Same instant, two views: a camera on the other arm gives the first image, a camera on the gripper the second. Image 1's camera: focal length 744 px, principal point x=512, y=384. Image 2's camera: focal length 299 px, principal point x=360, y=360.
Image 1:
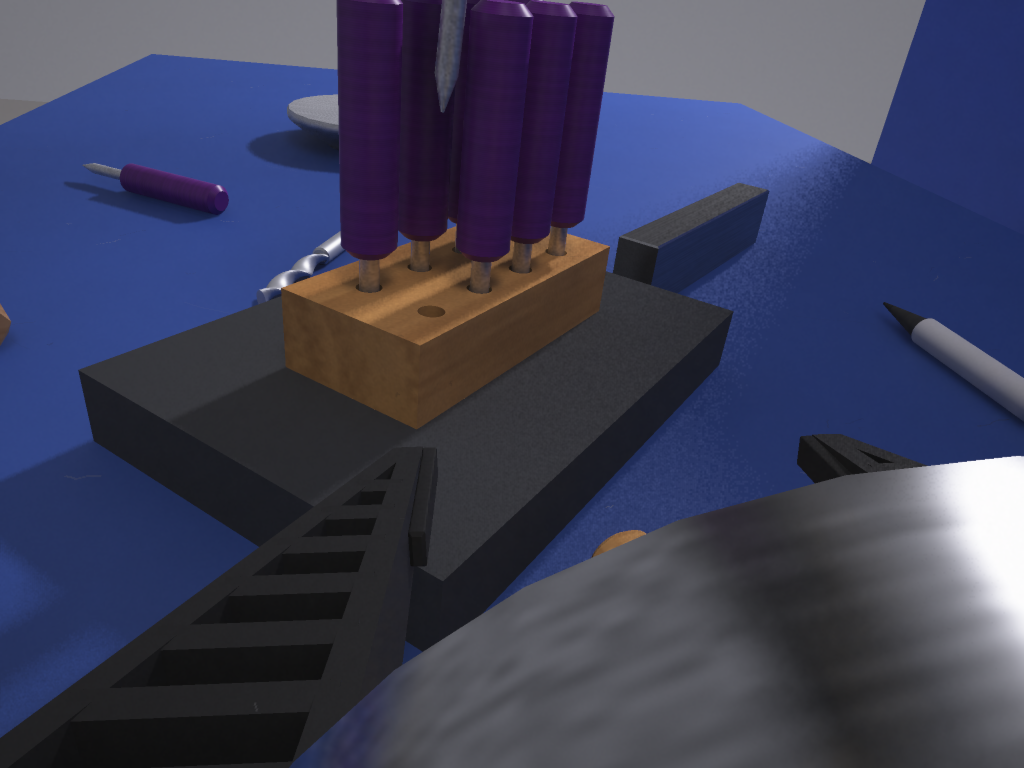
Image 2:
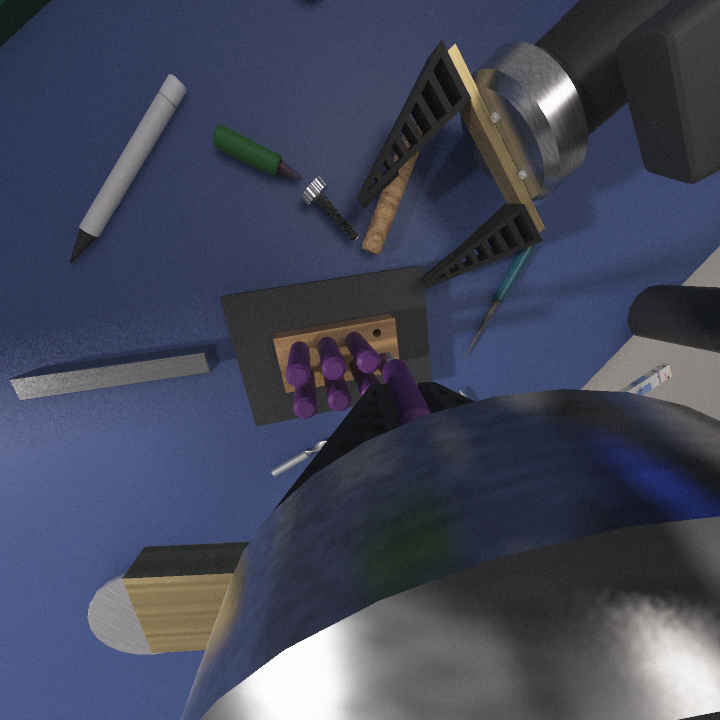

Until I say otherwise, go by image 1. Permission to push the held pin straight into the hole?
No. Swing the held pin's back end 4° left and 8° closer to the camera, pivoting on its leading end. Move the held pin 4.3 mm closer to the camera. Then push it straight in.
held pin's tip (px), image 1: x=442, y=112
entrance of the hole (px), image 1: x=431, y=311
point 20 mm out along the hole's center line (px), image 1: x=435, y=220
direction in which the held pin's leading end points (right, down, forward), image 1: [-0.15, 0.92, 0.37]
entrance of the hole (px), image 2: x=377, y=333
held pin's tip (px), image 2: x=387, y=352
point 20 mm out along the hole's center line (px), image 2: x=384, y=339
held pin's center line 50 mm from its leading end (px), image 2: x=402, y=390
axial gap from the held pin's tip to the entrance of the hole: 40.0 mm
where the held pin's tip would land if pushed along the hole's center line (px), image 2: x=372, y=337
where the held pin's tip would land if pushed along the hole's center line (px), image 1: x=432, y=303
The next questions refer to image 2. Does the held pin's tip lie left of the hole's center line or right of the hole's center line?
left
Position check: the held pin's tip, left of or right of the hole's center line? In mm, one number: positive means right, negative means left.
-3.2
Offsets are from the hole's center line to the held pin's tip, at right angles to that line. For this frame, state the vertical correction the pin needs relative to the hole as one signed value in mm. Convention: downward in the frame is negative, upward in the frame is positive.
+2.9 mm
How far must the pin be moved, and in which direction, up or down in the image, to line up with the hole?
2.9 mm up
